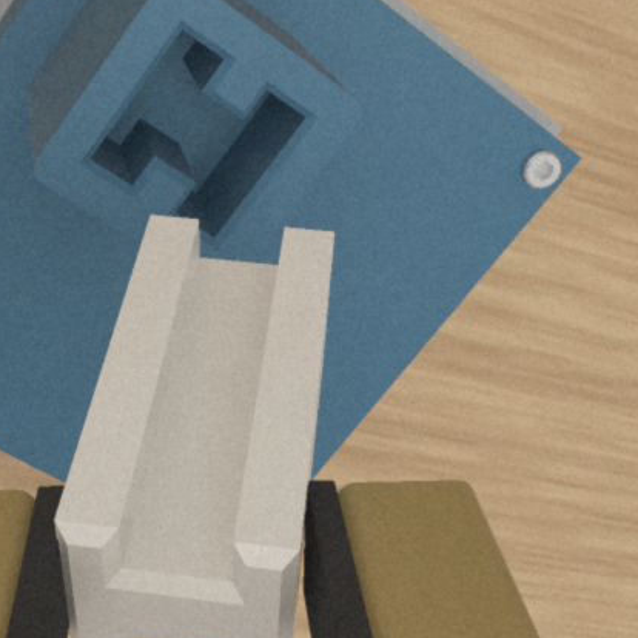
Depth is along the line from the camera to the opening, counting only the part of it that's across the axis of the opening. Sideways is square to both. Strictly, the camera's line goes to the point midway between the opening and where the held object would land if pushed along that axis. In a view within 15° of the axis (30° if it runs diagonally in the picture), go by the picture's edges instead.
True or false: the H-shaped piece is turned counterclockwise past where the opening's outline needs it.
True
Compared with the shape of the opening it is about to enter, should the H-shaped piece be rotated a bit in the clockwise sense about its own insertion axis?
Yes
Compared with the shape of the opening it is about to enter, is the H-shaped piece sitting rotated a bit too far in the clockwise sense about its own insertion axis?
No
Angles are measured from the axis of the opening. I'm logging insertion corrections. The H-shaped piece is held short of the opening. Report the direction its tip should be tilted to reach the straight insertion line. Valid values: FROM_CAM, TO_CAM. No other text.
FROM_CAM
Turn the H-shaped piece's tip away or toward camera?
away
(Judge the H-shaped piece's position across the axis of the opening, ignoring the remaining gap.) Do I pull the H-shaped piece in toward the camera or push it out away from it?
Pull it in toward the camera, 5.1 mm.
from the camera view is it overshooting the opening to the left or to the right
to the left
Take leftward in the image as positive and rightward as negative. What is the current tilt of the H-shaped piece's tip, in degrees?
-22°
